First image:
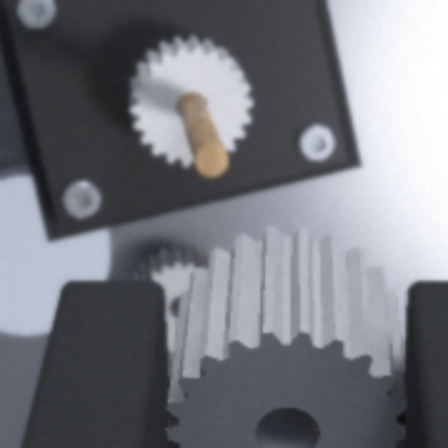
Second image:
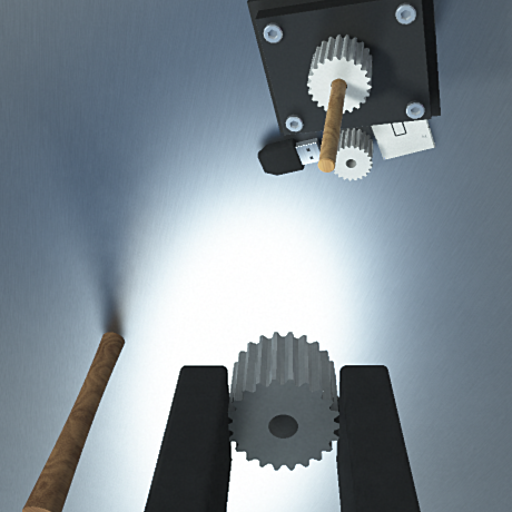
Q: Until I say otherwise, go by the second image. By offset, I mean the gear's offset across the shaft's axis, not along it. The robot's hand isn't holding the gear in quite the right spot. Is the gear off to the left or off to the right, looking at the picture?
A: It's off to the left.
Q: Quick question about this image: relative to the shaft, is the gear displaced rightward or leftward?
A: It's displaced leftward.
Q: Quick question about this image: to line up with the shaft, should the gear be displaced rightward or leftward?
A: It should be displaced rightward.
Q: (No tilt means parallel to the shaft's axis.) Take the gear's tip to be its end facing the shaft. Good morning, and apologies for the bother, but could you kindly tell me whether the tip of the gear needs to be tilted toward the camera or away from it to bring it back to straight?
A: Toward
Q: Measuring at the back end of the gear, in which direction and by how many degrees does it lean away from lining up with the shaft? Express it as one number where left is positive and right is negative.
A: -5.4°
